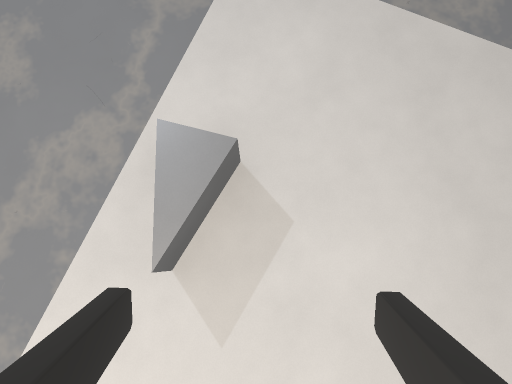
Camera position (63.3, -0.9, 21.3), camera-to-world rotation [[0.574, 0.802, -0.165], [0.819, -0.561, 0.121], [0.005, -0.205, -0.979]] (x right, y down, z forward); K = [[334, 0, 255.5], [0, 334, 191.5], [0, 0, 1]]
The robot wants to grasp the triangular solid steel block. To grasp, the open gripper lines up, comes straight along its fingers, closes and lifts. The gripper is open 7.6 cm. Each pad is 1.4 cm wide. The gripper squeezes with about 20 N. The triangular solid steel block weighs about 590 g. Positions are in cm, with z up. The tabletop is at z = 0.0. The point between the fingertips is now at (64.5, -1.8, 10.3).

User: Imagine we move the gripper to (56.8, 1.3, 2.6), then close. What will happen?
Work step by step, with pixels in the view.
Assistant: Open fingertips: (156, 145) and (286, 147)
Their height above the table: 2.6 cm
Way in: clear.
The fingers overlap it by 1.9 cm from their tips.
Width at the pads: 4.4 cm
Once gripped, the pads press on it head-on.
Weight: about 590 g
Center of mass: (190, 182)
The pads can hold that.
Answer: It's held firmly, and lifts cleanly.
